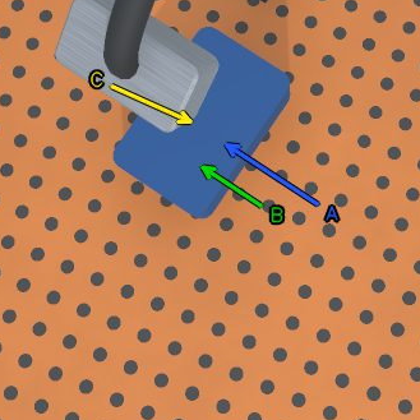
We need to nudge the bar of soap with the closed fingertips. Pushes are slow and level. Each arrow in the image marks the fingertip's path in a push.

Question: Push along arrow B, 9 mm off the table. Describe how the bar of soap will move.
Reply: It slides, and turns clockwise by about 15° (seen from above).
